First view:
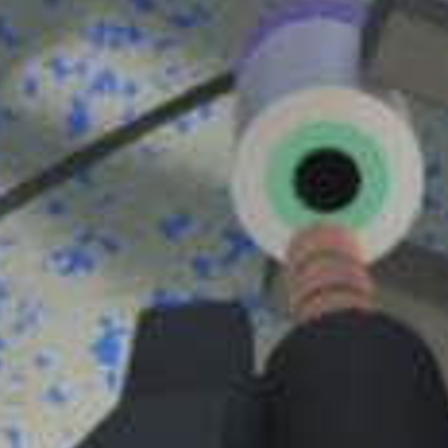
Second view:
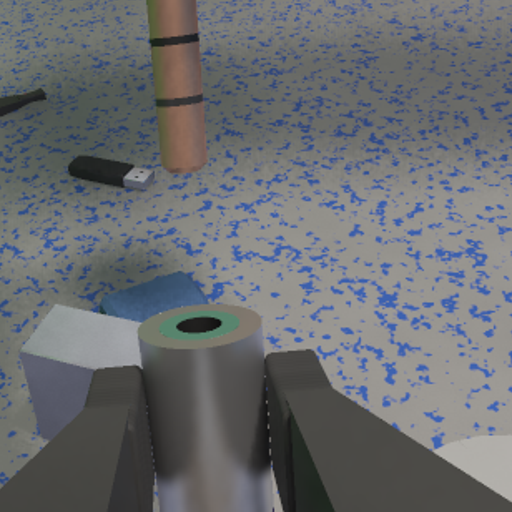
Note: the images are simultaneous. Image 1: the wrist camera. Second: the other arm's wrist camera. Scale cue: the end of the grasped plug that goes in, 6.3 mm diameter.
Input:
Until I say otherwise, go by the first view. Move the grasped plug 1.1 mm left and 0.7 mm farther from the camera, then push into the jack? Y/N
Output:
No. That move goes the wrong way. Shift the grasped plug 1.1 mm right and 0.7 mm farther from the camera. Then slide it straight in.

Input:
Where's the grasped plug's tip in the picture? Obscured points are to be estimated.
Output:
(322, 252)

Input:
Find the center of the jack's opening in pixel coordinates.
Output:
(326, 180)

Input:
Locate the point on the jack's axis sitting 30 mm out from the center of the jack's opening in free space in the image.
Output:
(340, 290)

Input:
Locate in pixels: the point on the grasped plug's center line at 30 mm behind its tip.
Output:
(350, 397)

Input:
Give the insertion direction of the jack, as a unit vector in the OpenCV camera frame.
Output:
[0.05, -0.31, 0.95]

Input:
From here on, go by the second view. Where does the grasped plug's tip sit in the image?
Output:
(184, 170)

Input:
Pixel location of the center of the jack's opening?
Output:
(199, 325)

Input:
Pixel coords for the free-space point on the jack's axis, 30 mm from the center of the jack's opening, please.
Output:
(179, 115)

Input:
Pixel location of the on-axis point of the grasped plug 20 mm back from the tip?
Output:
(172, 14)

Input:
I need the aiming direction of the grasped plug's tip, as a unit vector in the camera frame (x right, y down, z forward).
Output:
[0.11, 0.92, 0.38]

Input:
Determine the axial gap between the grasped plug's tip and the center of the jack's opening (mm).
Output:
22.5 mm

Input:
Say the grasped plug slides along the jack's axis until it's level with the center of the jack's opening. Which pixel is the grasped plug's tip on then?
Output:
(199, 321)

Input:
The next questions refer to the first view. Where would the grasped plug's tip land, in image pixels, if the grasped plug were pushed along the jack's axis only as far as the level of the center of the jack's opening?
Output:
(314, 175)
